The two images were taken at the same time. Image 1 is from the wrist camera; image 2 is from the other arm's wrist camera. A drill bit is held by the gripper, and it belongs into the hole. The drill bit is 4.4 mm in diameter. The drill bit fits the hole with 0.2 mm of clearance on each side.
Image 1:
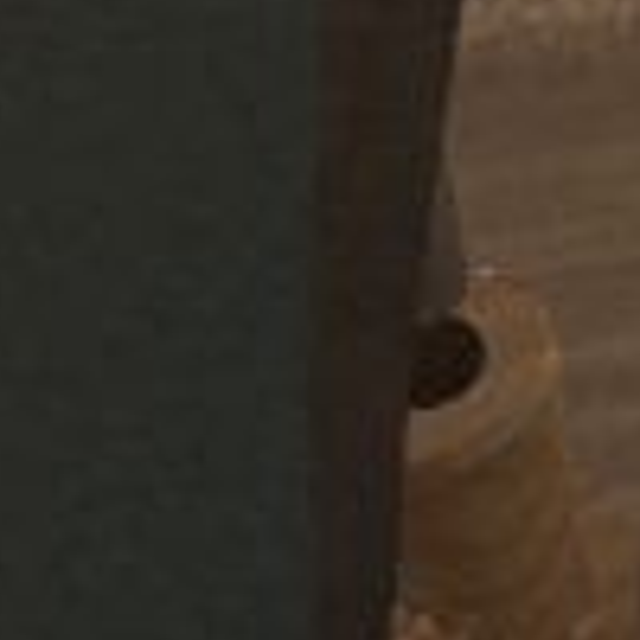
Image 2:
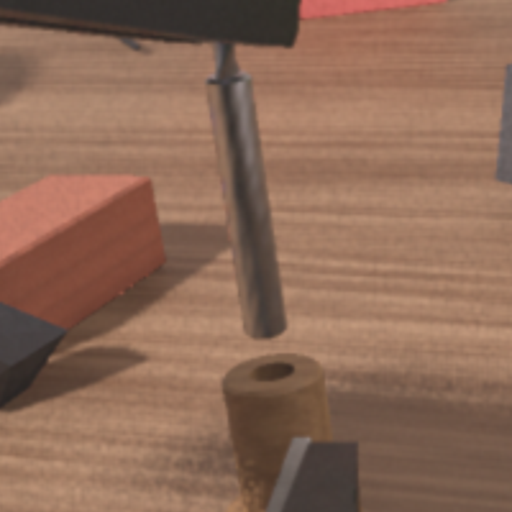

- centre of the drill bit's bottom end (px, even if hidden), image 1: (415, 290)
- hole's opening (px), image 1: (428, 361)
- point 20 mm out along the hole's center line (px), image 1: (363, 24)
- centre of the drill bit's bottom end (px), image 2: (266, 332)
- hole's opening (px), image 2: (271, 372)
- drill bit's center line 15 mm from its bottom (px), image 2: (244, 189)
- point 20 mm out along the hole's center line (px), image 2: (242, 182)
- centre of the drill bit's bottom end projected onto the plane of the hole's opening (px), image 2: (272, 371)
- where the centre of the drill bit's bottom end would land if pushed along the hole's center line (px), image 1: (428, 358)

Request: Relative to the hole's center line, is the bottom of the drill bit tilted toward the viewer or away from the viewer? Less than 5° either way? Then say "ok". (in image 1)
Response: ok
